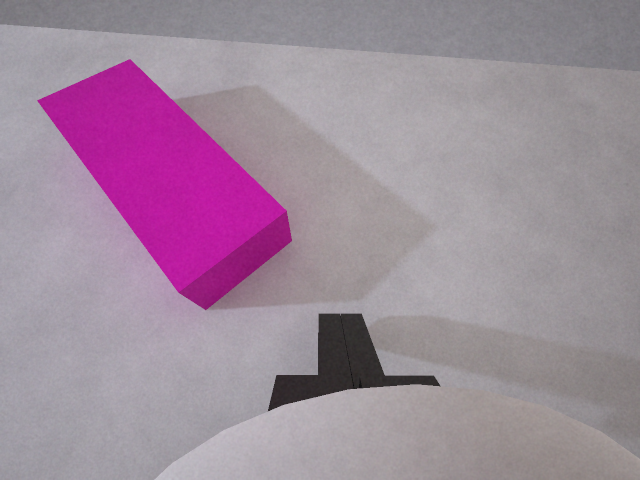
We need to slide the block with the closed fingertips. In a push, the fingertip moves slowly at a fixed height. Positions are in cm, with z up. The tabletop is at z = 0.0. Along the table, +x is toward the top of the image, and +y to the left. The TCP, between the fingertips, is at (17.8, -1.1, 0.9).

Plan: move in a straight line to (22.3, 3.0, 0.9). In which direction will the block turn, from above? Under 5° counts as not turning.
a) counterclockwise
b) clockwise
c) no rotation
c
